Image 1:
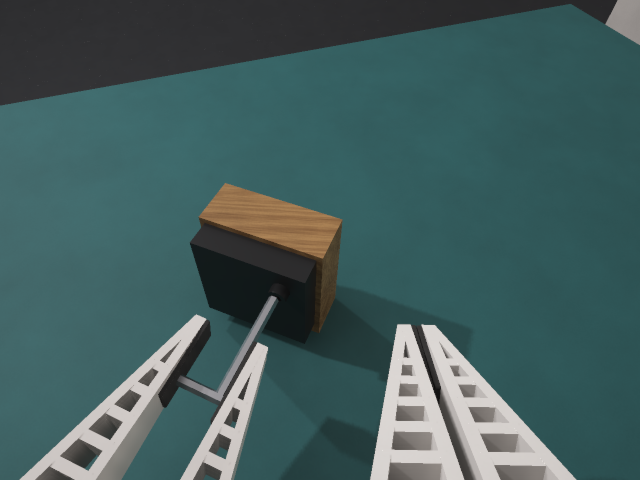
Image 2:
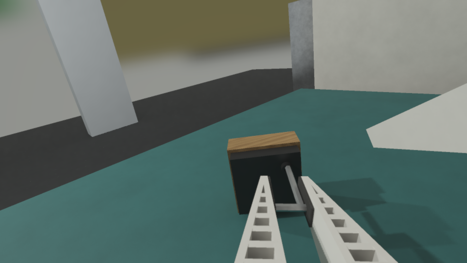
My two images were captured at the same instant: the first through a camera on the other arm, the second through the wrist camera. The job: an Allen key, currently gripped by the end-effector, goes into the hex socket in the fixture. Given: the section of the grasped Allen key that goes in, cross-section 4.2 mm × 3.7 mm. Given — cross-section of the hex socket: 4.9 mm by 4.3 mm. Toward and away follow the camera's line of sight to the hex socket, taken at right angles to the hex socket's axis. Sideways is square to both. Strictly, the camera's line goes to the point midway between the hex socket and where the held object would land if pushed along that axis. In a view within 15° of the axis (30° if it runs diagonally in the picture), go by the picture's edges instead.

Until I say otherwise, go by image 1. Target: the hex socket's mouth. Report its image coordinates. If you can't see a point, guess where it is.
(276, 298)
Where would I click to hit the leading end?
(274, 298)
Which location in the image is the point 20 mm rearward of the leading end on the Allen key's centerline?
(251, 339)
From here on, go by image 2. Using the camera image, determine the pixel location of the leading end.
(287, 167)
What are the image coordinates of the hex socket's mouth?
(287, 169)
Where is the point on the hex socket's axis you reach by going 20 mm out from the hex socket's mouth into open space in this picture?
(292, 185)
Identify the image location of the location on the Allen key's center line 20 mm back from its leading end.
(293, 183)
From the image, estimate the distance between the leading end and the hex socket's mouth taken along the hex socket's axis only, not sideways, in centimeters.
0.2
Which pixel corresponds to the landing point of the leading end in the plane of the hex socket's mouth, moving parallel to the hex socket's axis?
(287, 166)
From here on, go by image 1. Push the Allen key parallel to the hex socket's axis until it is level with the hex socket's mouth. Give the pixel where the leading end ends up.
(276, 294)
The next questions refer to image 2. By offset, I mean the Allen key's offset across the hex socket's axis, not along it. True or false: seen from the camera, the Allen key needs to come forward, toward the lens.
False
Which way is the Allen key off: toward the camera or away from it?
Toward the camera, 3 mm.
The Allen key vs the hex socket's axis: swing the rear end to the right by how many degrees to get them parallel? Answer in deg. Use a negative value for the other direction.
0
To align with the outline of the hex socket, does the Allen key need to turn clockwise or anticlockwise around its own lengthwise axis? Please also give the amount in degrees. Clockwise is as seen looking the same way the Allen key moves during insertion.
Hard to tell from this view: probably between 23 deg clockwise and 13 deg anticlockwise. A closer look or another angle would help.
